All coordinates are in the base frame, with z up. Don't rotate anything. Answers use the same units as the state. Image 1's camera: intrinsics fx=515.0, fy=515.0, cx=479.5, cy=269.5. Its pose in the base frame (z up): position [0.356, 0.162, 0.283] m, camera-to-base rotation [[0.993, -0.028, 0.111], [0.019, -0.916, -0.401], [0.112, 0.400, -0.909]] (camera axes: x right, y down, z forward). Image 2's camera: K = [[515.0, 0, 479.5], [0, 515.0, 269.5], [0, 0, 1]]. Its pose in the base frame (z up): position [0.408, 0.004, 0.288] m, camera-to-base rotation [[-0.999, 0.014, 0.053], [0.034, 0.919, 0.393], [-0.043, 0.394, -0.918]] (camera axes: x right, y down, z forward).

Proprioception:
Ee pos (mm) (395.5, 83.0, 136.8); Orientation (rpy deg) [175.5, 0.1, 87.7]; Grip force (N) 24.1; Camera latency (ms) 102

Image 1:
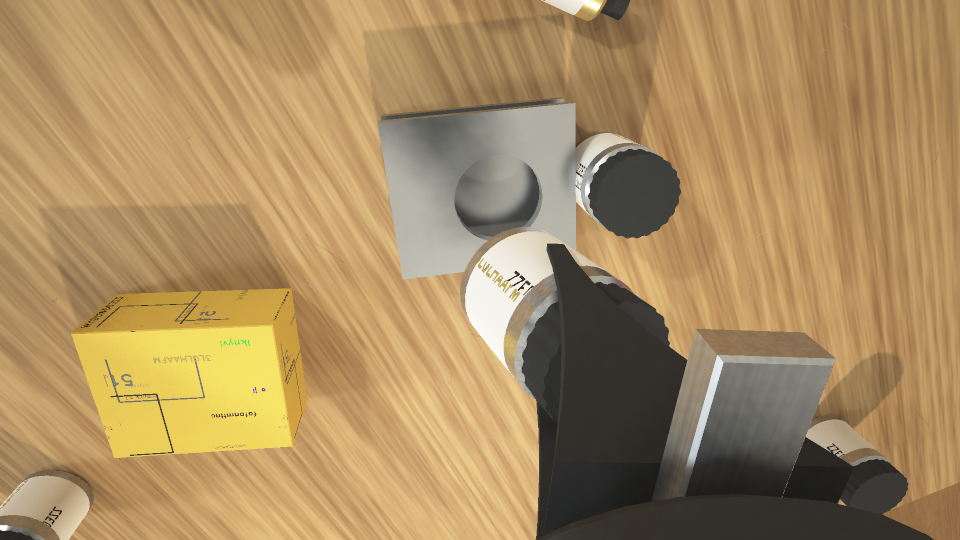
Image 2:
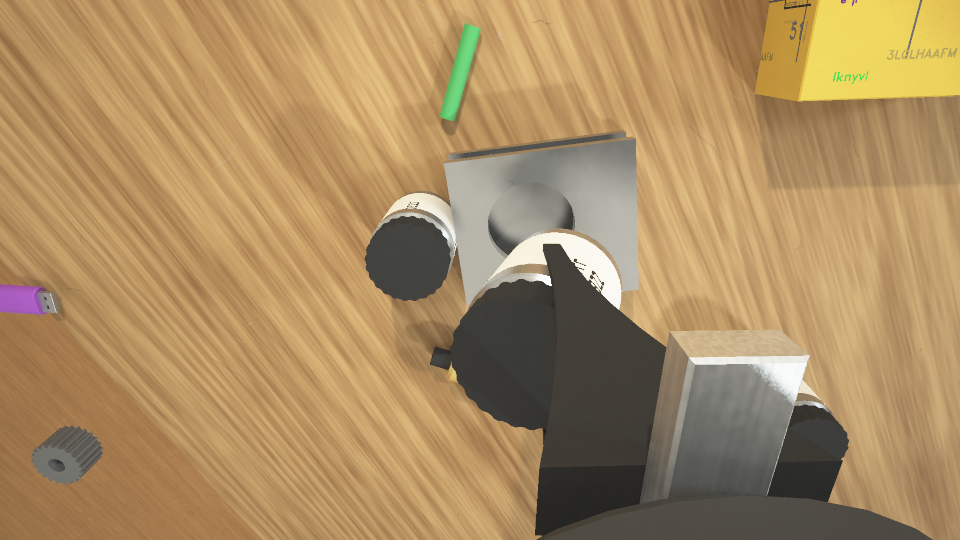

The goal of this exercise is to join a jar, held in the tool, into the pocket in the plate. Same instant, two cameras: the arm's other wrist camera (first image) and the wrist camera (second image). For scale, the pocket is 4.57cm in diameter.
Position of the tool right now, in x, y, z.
(395.5, 83.0, 136.8)

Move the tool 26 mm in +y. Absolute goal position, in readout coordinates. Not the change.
(395.5, 109.0, 136.8)
